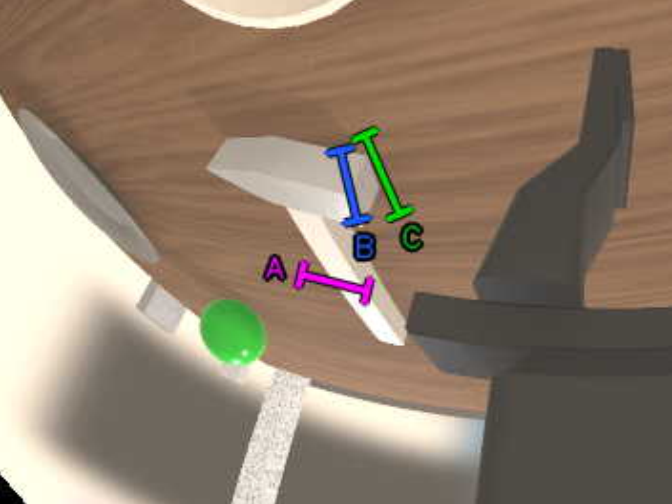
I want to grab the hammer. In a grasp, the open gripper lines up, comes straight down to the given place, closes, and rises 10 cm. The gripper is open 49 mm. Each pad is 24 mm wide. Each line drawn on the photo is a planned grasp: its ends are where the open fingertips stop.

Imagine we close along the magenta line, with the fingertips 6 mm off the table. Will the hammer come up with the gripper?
No
